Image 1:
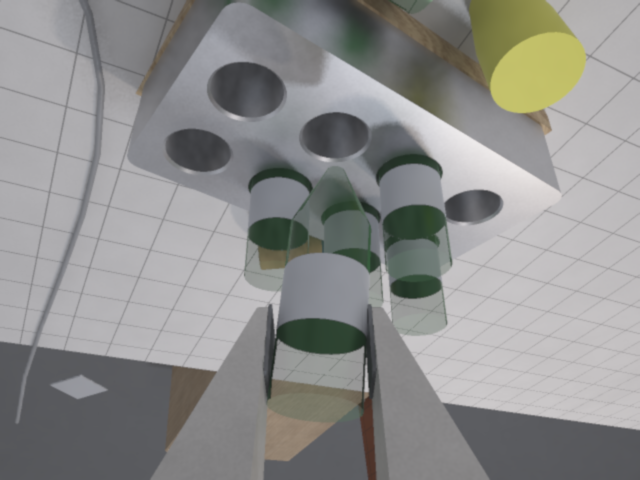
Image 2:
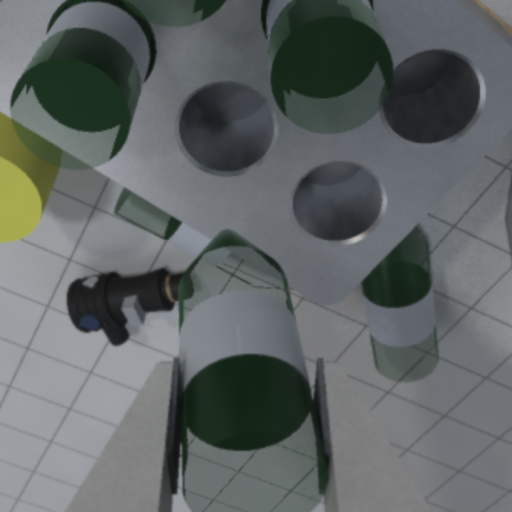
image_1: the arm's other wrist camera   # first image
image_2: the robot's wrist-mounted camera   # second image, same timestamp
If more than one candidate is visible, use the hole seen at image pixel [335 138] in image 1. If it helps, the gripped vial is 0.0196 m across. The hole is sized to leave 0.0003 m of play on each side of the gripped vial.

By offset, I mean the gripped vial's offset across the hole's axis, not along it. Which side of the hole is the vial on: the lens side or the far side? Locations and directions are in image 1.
the lens side

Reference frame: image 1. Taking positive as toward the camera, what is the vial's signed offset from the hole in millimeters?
+12.5 mm

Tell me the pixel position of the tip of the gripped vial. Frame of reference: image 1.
(335, 172)

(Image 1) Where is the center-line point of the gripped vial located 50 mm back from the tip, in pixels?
(319, 355)

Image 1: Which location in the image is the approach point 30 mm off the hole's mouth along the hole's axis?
(336, 221)

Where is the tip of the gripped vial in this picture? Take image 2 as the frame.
(227, 239)

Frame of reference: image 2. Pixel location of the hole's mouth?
(226, 130)

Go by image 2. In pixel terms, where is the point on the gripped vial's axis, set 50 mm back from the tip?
(248, 423)

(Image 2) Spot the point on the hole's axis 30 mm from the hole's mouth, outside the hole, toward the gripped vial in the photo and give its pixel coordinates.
(222, 200)

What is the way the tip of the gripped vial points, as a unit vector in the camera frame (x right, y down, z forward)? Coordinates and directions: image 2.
[-0.08, -0.56, 0.83]

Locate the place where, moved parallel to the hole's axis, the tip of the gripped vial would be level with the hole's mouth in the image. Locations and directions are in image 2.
(229, 183)

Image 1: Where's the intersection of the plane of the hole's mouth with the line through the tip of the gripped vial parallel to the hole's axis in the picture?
(334, 107)
